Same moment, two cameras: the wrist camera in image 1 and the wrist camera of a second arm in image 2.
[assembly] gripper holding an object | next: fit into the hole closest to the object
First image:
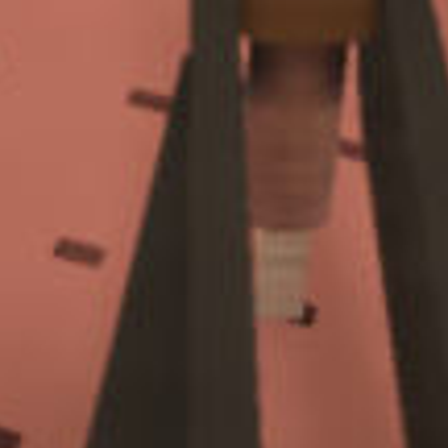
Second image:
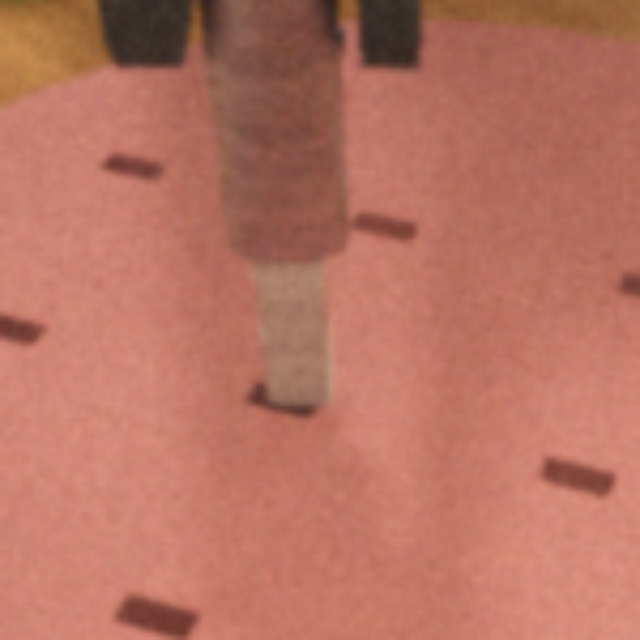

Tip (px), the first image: (276, 312)
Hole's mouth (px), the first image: (289, 310)
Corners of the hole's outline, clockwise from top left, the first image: (266, 292), (318, 306), (312, 328), (259, 313)
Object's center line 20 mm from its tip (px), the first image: (289, 158)
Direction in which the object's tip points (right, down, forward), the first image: [0.00, 0.74, 0.67]
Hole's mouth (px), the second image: (283, 400)
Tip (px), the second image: (300, 394)
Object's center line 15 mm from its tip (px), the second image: (286, 221)
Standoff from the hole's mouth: 0.2 mm
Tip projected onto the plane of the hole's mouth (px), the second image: (301, 397)
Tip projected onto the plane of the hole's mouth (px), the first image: (276, 313)

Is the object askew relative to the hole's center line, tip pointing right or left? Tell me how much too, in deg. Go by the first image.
0.9° left

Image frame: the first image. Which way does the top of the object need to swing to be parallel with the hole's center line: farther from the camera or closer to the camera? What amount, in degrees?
3.8° closer

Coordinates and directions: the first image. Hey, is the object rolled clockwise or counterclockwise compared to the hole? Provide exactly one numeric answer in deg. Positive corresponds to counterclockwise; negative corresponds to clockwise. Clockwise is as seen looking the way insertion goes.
19.0

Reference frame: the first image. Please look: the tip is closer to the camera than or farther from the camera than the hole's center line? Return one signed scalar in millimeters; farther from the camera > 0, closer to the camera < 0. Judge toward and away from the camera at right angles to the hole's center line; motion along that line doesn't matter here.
-0.4

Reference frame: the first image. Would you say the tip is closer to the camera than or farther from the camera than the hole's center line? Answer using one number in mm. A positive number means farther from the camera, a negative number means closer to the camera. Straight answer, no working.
-0.4

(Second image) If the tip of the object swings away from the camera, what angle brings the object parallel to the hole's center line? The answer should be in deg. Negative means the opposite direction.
-3.6

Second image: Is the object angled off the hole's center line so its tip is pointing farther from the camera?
Yes

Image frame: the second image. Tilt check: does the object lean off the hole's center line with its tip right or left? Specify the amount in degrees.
1.6° right

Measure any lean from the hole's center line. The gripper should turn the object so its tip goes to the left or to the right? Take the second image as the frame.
So the tip goes to the left.
